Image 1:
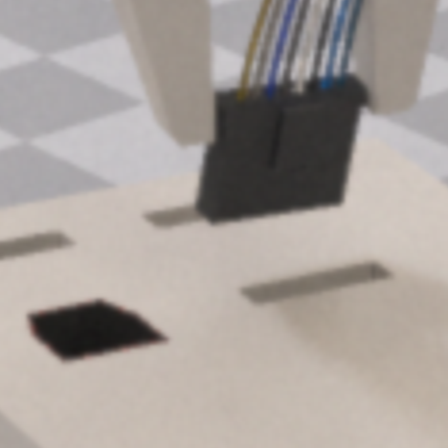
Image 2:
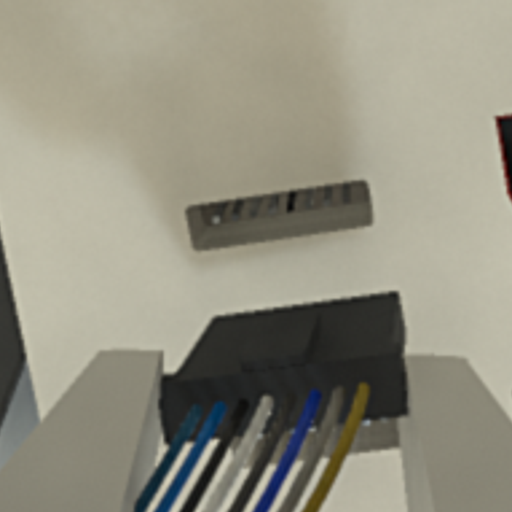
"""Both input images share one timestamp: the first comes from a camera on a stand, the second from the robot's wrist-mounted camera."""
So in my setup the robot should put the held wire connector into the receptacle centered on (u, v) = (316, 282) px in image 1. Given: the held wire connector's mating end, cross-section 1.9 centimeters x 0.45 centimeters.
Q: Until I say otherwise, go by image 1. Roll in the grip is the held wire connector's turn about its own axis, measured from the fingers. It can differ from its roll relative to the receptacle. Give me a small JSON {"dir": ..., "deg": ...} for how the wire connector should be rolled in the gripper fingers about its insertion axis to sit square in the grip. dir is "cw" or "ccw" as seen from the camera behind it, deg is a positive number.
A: {"dir": "cw", "deg": 12}
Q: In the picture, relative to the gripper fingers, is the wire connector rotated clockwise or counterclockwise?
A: It's rotated counterclockwise.
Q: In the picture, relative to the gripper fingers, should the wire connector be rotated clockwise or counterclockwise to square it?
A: It should be rotated clockwise.
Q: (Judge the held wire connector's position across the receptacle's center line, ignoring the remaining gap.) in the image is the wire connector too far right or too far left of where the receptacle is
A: too far left
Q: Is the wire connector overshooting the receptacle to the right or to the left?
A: left
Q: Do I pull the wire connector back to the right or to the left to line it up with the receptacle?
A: right
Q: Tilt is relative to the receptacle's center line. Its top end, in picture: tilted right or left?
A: right
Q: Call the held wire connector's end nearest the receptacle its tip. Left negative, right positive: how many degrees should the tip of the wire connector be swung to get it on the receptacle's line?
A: 7°
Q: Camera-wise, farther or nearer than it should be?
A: Farther
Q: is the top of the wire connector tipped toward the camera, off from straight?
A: yes
